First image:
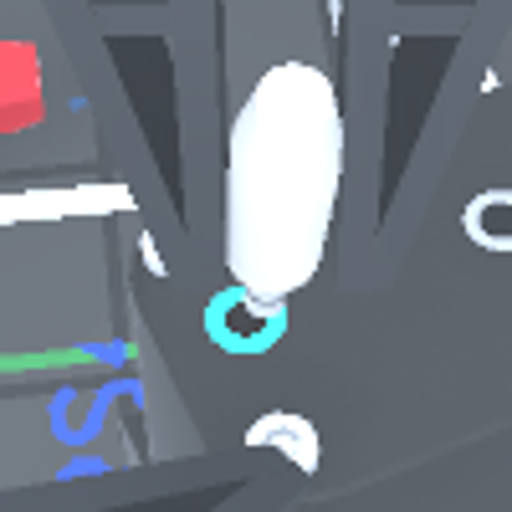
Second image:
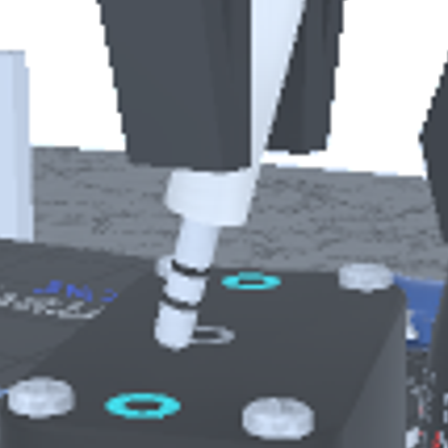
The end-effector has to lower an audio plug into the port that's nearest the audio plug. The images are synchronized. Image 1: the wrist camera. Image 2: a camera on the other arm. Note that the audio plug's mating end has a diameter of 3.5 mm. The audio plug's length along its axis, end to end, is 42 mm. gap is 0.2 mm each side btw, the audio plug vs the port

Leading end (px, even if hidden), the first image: (264, 300)
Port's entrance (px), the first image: (245, 318)
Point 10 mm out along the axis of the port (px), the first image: (244, 254)
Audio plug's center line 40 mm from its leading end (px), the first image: (292, 114)
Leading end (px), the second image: (170, 343)
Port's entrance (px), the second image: (142, 405)
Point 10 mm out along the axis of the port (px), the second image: (140, 306)
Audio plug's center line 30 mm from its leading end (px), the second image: (247, 49)
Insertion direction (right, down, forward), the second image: [0.04, 0.99, 0.15]
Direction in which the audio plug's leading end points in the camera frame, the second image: [-0.19, 0.93, 0.31]
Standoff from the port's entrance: 6.3 mm
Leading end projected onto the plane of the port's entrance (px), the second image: (171, 406)
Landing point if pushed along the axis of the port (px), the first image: (264, 340)

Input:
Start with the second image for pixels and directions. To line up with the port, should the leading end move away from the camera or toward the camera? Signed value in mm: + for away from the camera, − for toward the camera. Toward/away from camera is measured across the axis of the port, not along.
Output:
0.1

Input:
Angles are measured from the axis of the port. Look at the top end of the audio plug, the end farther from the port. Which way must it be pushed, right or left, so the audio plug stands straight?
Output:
Left

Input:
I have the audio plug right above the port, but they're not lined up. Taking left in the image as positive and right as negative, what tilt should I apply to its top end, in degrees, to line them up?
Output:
14.2°

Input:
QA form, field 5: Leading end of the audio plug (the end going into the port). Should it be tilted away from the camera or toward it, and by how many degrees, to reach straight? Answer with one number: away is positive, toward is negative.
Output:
-7.9°

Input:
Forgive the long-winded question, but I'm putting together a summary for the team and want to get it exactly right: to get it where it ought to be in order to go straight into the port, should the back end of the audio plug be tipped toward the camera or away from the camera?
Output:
Away

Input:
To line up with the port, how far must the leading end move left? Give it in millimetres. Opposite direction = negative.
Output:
2.8

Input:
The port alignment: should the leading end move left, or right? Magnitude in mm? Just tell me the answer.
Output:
Left, 2.8 mm

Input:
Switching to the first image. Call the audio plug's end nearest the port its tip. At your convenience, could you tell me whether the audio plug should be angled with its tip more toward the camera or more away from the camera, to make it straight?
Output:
Toward

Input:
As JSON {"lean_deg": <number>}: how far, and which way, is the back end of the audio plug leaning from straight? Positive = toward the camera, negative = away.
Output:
{"lean_deg": 16.0}
